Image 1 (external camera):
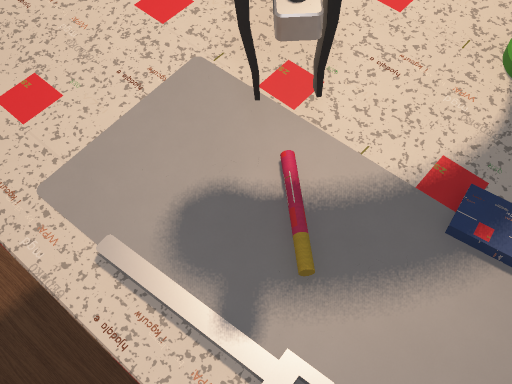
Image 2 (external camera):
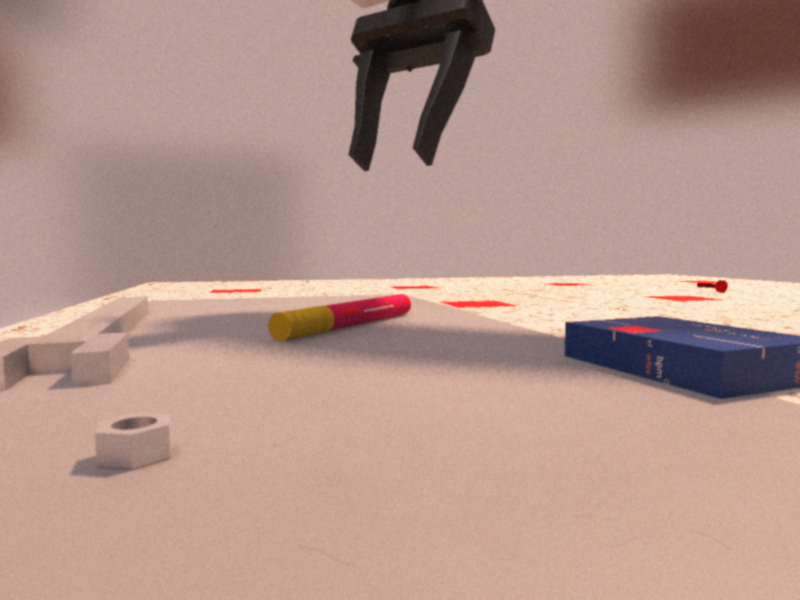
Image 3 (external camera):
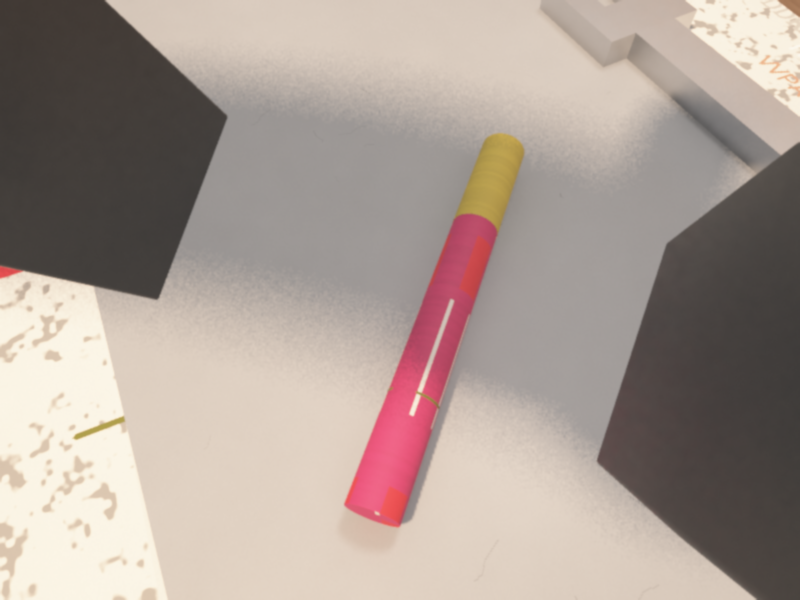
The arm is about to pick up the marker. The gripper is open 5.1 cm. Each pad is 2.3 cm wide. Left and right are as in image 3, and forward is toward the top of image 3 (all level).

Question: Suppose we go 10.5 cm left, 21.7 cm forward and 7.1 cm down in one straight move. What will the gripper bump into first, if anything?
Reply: Nothing
